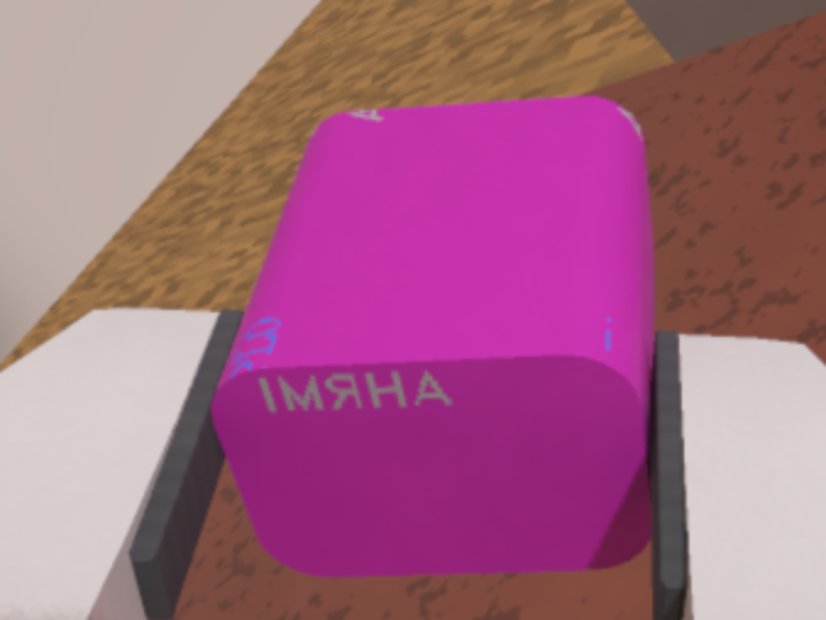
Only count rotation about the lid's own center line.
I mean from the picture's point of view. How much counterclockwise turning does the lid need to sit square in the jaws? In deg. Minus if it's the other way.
-8
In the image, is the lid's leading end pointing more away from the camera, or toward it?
away
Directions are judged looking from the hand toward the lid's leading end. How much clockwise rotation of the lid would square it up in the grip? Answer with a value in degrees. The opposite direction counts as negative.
8
